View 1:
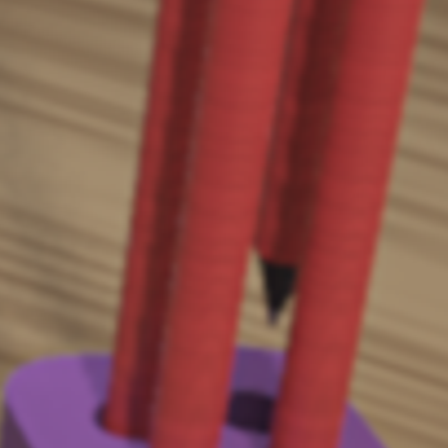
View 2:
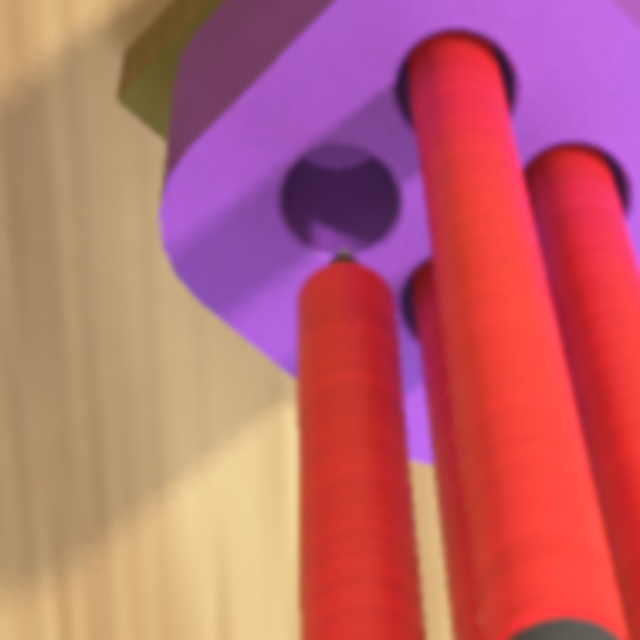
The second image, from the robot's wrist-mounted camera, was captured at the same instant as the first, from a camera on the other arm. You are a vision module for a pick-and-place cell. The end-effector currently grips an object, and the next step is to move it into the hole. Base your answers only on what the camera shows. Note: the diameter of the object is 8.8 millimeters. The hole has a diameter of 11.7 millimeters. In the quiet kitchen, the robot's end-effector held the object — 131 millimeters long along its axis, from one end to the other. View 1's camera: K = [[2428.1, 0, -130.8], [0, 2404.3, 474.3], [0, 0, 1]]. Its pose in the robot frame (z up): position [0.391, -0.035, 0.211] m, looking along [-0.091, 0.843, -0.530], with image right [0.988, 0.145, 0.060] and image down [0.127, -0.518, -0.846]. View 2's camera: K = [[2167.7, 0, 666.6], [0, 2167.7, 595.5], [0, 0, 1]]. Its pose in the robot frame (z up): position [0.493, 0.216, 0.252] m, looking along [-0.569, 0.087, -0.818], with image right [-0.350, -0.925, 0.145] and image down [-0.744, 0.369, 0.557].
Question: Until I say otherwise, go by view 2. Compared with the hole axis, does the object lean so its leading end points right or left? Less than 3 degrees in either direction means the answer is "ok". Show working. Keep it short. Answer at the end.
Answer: Leading end at (343, 252)
50 mm back along its center line: (357, 537)
If it were straight, that would be at (358, 537)
The difference has a component of 0.8 px left
At about 13.46 px/mm, that's 0.8 / 13.46 = 0.1 mm
Its rear end leans asin(0.1 / 50) = 0° that way
Answer: ok
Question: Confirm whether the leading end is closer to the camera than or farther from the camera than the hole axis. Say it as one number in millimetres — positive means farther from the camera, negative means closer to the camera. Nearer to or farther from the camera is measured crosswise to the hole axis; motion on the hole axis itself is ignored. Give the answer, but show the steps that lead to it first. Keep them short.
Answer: View 2: leading end at (343, 252), hole at (340, 203)
View 1: leading end at (272, 326), hole at (252, 409)
Let g be the gap along the axis, d the offset away from view 2's camera, and s the offset to the right in view 2
s ≈ 0.0 mm
In view 2 it looks 4.6 mm out along the axis: 0.4 g + 0.92 d = 4.6
In view 1 it looks 11.2 mm out along the axis: 0.87 g + 0.16 d - 0.47 s = 11.2
Solving: g = 13.0 mm, d = -0.6 mm
Answer: -0.6
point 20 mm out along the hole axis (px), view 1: (274, 277)
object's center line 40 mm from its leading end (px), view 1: (320, 40)
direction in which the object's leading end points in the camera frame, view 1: [-0.06, 0.85, 0.53]
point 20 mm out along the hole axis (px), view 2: (345, 292)
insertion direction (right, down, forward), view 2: [-0.15, -0.56, 0.82]
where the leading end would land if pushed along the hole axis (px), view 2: (340, 196)
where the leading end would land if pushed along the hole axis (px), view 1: (257, 411)
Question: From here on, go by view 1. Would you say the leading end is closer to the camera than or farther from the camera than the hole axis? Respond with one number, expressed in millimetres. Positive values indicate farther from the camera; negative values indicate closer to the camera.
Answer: -0.3
